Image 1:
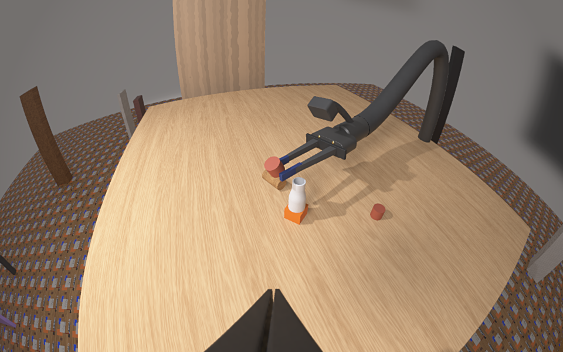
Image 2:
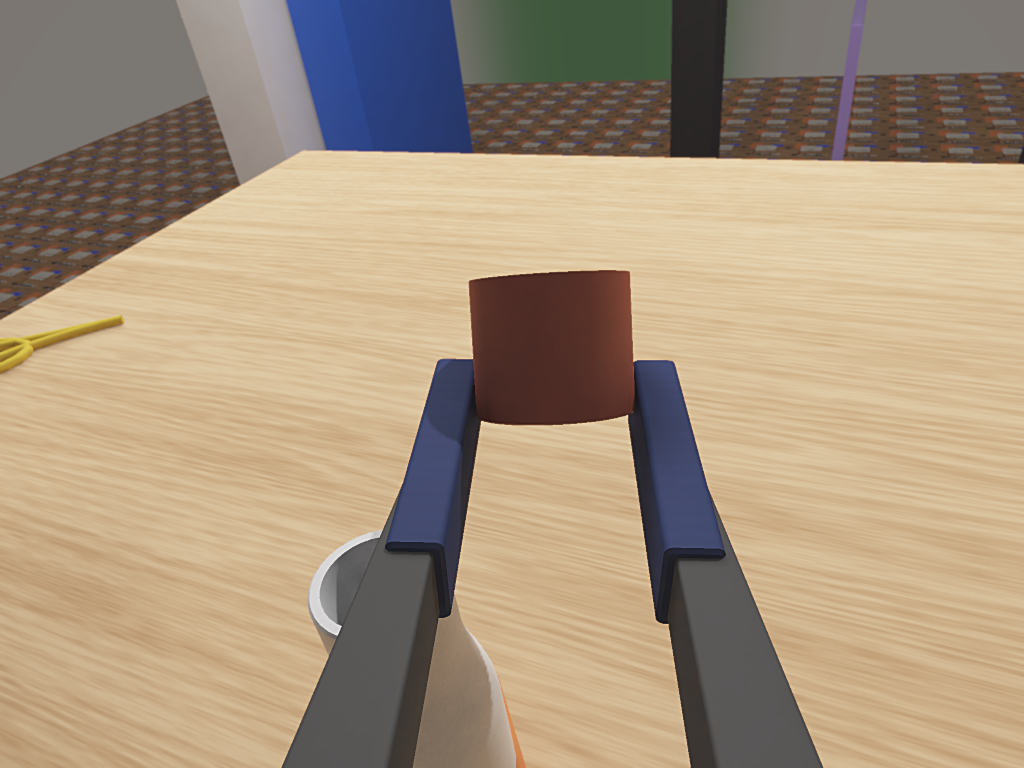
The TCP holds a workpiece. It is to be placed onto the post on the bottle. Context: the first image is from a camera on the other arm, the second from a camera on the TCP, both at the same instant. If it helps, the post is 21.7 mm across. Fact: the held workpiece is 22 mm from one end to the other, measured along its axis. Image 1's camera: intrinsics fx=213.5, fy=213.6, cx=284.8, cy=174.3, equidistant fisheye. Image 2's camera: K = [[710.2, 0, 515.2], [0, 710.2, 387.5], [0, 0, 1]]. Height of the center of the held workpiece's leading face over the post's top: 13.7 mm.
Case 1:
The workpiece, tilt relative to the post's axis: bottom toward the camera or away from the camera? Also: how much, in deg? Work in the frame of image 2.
toward, 29°

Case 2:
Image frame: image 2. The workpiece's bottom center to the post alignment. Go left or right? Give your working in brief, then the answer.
Bottom at (555, 413), post at (377, 580)
Gap along the axis ≈ 13.7 mm
Pushed straight on, it lands at (561, 475)
Its miss has a component of 201.5 px right
Scale that way ≈ 6.14 px/mm
Offset = 201.5 / 6.14 = 32.8 mm
Answer: left

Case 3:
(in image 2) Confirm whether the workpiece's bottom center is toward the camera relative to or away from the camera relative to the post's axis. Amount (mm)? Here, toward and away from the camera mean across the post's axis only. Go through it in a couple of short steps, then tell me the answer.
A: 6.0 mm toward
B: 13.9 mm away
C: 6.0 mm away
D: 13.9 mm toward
Image 2: bottom at (555, 413), post at (377, 580)
Image 1: bottom at (277, 170), post at (299, 181)
Let g be the gap along the axis, d the offset away from image 2's camera, and s the offset to the right in image 2
s ≈ 32.8 mm
In image 2 it looks 14.0 mm out along the axis: 0.67 g + 0.72 d - 0.16 s = 14.0
In image 1 it looks 13.0 mm out along the axis: 0.77 g - 0.56 d + 0.31 s = 13.0
Solving: g = 13.8 mm, d = 13.9 mm
Answer: B
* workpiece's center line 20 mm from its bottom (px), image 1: (272, 164)
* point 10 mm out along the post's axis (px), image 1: (299, 176)
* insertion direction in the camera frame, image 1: [-0.03, 0.79, 0.62]
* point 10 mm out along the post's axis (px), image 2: (361, 535)
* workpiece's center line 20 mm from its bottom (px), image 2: (549, 289)
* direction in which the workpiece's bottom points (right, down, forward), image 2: [0.05, 0.99, 0.10]
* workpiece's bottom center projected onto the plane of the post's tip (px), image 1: (277, 177)
